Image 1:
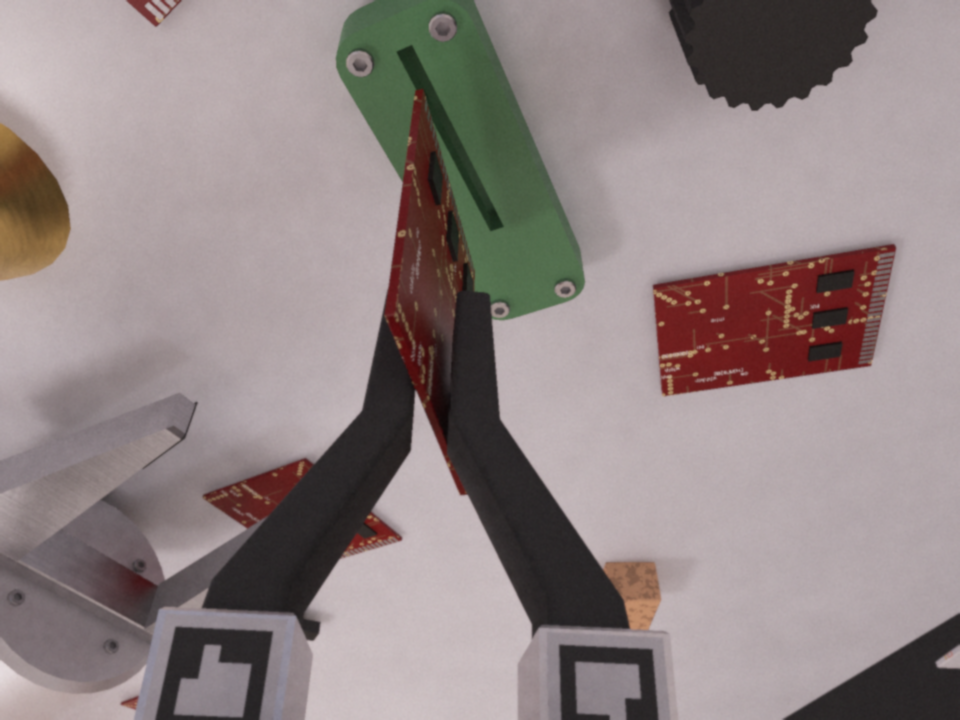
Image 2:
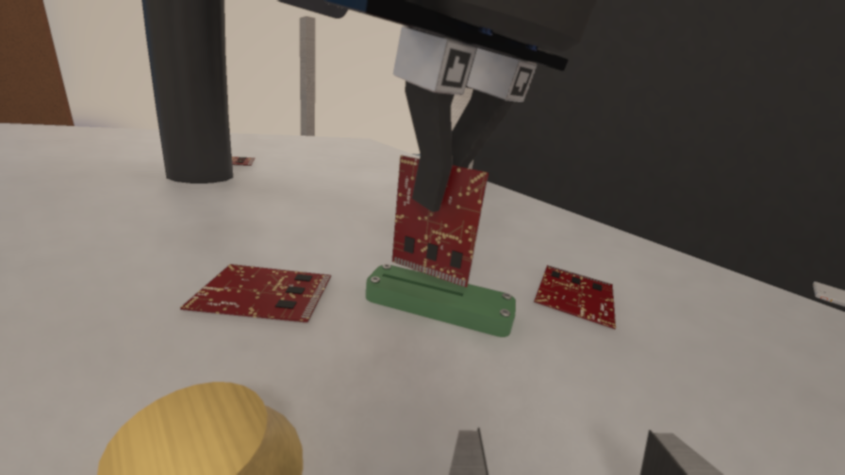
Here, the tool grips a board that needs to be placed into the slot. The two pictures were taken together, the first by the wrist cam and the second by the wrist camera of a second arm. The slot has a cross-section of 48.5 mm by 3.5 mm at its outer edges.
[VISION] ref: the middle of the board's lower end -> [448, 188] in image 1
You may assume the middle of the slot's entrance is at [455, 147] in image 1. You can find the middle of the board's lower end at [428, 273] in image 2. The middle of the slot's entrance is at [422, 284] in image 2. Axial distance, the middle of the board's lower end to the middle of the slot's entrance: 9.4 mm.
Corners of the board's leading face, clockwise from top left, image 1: [415, 91], [423, 90], [474, 268], [467, 269]
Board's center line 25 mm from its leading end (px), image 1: [442, 266]
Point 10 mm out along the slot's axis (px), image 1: [454, 174]
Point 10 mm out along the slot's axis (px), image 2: [424, 269]
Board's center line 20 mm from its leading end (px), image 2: [432, 241]
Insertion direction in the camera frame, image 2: [-0.12, 0.92, 0.38]
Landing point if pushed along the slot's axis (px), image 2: [425, 288]
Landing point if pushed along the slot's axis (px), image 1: [448, 163]
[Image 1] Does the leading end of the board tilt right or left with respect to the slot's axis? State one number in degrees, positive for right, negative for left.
1.7
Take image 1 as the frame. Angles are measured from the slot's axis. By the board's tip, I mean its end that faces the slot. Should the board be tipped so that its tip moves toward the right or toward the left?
Its tip should move toward the left.
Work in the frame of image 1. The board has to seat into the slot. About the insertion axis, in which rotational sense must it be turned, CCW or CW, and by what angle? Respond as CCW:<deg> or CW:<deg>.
CCW:11.1
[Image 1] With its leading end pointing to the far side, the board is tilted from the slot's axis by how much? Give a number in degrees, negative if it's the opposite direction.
-0.1
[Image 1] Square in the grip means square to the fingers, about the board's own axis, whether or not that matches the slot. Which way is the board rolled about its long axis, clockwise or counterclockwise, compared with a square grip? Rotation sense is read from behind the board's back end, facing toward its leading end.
Counterclockwise
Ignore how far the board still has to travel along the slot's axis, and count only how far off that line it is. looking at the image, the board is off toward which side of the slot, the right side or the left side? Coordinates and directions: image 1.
the left side
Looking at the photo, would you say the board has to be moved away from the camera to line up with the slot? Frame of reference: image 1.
No
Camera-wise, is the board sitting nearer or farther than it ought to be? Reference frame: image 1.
farther
